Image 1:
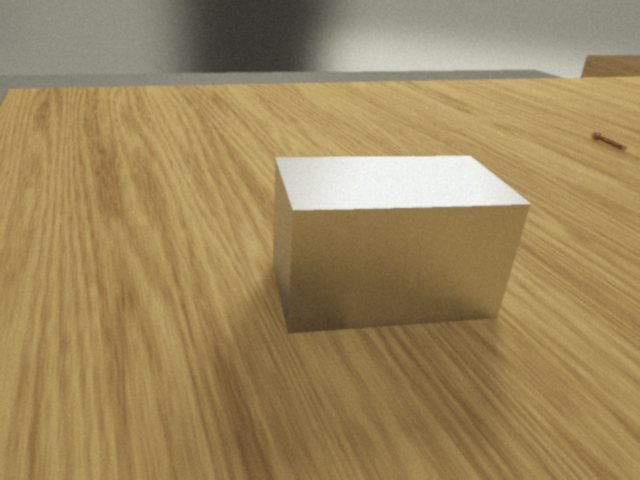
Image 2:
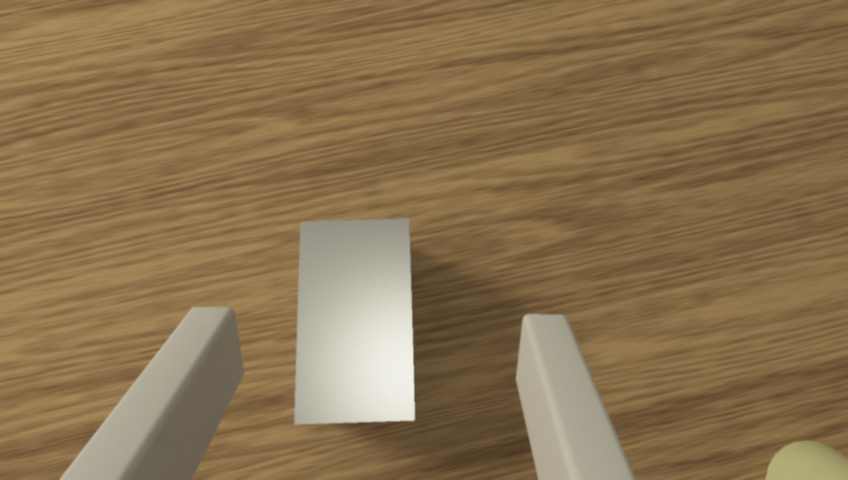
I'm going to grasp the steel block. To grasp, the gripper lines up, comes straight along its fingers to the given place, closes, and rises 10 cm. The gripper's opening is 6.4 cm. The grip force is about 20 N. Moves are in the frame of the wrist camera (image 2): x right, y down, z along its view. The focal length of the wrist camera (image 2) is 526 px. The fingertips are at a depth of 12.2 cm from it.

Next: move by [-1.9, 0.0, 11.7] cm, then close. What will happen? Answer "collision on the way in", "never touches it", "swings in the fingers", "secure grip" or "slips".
secure grip

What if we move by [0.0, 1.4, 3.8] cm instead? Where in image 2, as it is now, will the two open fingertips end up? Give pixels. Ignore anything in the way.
[284, 364] and [496, 369]

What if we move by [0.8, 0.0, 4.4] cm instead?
[316, 313] and [518, 318]

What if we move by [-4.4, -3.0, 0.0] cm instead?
[52, 211] and [328, 217]

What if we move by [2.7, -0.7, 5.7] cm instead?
[380, 288] and [568, 292]
